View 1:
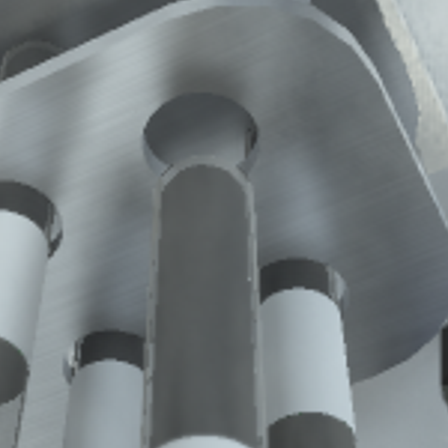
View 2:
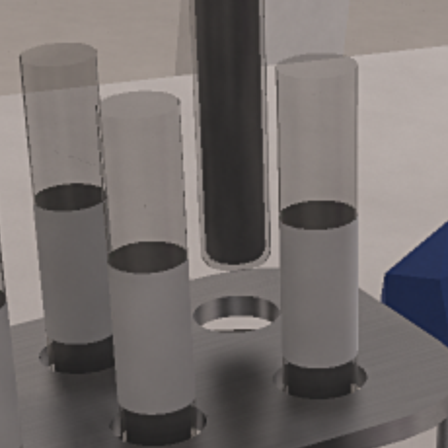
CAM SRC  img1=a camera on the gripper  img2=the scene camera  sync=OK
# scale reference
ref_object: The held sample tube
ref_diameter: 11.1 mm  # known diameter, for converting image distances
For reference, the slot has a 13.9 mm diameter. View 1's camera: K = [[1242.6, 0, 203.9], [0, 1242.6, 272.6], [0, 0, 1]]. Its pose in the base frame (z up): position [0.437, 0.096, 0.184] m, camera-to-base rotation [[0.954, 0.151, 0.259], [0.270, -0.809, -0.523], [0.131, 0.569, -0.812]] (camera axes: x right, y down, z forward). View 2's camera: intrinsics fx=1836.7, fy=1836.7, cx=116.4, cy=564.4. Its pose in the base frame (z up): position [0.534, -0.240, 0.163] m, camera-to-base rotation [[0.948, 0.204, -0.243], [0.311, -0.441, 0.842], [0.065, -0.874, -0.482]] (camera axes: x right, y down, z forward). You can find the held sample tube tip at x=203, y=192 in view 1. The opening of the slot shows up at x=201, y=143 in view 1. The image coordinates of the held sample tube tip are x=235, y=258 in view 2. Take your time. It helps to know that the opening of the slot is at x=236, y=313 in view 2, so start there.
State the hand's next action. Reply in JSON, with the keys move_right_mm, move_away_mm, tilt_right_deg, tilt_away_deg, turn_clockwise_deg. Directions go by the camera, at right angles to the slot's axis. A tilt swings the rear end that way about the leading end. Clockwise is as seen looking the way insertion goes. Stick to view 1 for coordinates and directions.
{"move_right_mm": -0.3, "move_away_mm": -0.2, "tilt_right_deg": 0, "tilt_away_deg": 0, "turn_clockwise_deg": 0}
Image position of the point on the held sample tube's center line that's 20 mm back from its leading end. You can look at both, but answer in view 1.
x=203, y=308
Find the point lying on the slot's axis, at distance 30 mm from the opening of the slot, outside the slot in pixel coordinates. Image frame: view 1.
x=200, y=310
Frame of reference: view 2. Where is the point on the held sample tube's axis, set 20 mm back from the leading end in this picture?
x=231, y=135
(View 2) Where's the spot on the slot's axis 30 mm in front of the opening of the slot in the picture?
x=229, y=132
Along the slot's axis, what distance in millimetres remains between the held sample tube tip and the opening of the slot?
10 mm
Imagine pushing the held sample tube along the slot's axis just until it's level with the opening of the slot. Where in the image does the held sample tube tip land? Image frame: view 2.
x=237, y=314
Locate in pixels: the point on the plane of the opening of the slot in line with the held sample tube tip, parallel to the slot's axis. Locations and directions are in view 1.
x=203, y=145
